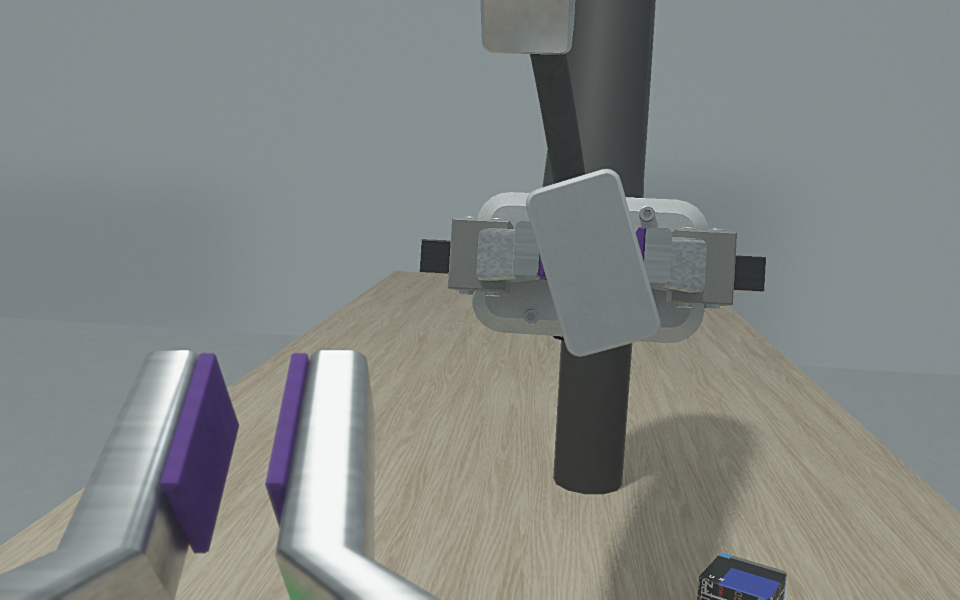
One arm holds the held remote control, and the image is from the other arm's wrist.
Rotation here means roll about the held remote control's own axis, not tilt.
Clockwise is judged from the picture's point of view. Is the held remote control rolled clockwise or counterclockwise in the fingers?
Counterclockwise
